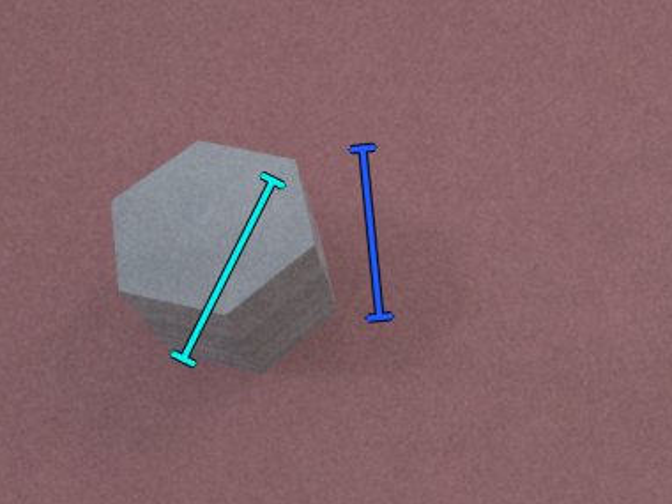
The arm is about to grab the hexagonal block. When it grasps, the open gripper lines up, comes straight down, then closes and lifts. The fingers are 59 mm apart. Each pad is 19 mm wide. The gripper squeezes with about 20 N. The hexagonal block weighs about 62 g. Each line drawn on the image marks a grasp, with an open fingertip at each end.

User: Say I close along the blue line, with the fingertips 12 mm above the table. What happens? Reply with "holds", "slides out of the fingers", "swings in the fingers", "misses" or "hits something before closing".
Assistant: misses
